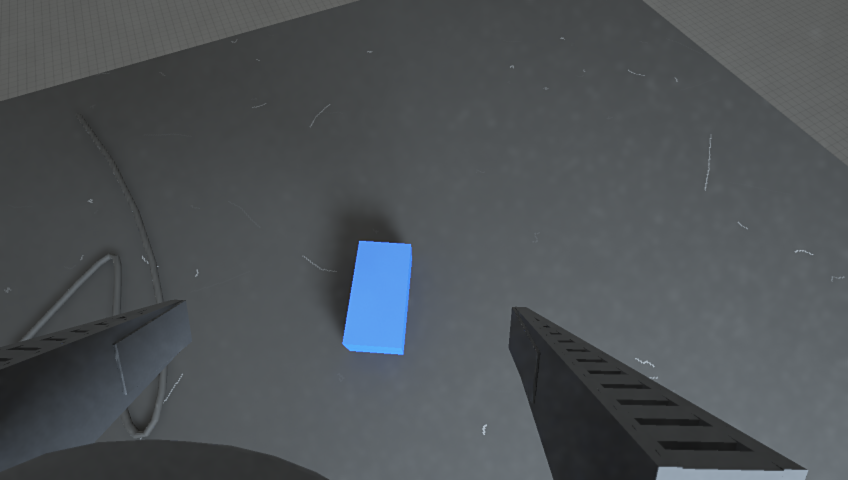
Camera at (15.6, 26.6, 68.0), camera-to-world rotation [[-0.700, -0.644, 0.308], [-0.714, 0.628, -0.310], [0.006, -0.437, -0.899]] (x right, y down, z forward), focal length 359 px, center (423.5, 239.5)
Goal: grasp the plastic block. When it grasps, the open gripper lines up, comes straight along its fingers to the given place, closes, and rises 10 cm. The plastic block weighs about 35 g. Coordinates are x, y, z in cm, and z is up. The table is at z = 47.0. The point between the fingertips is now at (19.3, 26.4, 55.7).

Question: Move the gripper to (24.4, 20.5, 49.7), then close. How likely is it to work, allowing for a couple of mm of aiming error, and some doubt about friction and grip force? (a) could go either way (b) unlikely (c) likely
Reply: b
